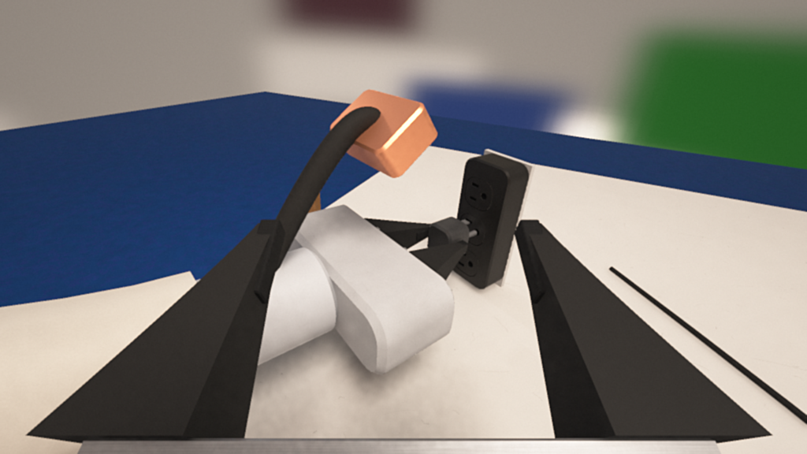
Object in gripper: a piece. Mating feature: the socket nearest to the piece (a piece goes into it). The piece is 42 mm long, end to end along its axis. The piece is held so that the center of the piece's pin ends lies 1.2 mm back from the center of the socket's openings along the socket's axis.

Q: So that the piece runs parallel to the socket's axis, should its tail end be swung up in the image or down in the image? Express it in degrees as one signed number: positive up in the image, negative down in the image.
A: 0
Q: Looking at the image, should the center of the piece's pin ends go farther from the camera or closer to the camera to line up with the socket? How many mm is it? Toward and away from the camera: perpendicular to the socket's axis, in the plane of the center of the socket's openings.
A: Closer, 0.4 mm
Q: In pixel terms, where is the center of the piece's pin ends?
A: [470, 229]
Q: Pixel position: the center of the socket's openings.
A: [471, 229]
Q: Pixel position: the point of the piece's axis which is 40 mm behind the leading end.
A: [439, 242]
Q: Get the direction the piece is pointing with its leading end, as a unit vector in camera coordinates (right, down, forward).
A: [0.78, -0.27, 0.56]
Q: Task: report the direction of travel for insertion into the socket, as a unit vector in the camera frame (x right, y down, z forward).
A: [0.79, -0.26, 0.56]
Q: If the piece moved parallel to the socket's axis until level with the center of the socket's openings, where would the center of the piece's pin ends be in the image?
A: [471, 229]
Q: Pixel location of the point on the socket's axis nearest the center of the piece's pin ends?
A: [470, 229]
